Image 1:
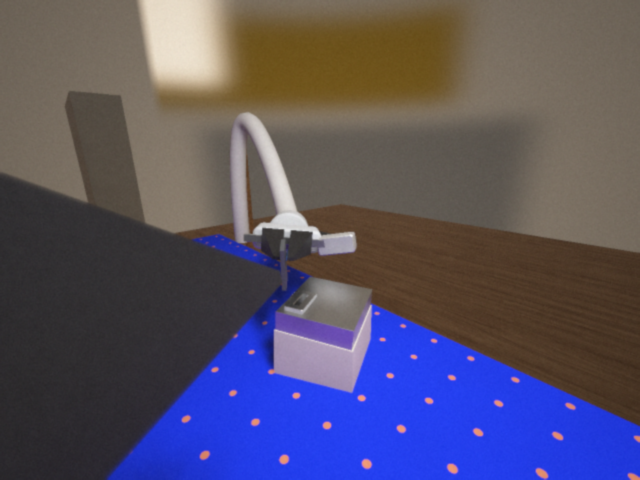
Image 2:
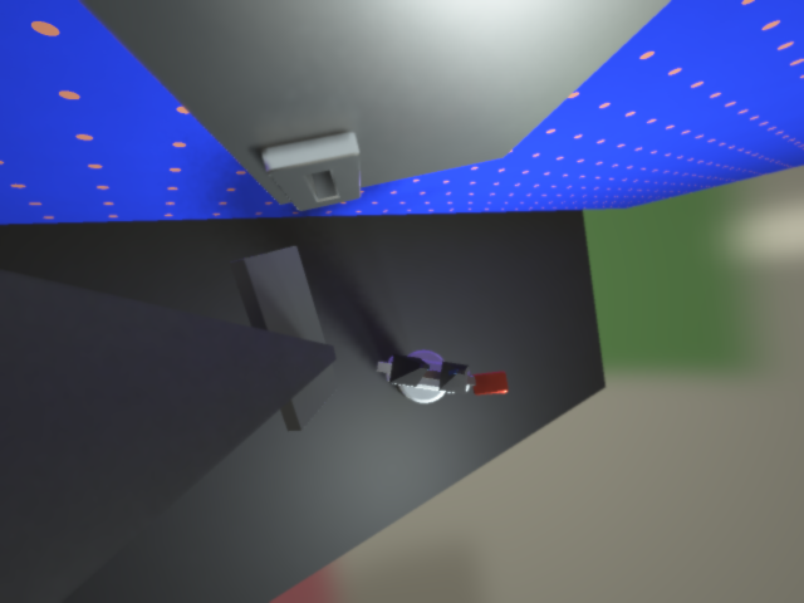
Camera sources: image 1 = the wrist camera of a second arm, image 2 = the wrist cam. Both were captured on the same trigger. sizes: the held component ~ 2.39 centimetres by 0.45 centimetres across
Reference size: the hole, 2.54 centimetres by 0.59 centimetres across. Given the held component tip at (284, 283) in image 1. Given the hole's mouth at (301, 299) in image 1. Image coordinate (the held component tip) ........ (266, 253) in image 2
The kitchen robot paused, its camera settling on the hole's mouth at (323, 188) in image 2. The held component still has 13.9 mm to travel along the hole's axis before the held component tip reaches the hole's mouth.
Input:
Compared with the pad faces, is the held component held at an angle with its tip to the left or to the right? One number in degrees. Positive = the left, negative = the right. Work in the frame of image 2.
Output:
-6
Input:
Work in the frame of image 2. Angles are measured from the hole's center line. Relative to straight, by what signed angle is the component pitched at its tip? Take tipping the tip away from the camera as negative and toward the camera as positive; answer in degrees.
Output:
+9°
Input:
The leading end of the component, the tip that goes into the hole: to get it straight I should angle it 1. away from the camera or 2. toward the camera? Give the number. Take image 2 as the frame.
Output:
1
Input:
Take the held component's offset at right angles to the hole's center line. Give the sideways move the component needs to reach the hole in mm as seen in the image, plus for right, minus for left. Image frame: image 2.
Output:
+19 mm
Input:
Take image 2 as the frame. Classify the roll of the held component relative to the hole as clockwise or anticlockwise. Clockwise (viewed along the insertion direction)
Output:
Anticlockwise
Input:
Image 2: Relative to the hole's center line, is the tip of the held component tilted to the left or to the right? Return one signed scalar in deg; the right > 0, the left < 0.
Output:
-2
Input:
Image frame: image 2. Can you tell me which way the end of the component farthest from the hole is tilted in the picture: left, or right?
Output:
Right
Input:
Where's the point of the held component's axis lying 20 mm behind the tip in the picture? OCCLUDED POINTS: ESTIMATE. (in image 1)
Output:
(284, 268)
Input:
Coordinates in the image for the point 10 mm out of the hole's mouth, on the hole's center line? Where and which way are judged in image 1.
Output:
(301, 290)
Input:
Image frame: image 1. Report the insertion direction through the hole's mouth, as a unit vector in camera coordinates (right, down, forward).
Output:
[-0.05, 0.95, 0.31]
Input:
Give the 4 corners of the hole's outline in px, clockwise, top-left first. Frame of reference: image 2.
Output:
(305, 176), (330, 171), (337, 197), (318, 201)
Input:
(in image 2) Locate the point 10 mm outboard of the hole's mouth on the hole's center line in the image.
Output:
(332, 223)
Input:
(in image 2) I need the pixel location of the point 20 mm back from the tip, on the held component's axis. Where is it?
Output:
(288, 321)
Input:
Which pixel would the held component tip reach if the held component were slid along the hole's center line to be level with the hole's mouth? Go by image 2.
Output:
(252, 202)
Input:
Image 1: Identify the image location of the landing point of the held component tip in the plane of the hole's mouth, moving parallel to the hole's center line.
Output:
(284, 295)
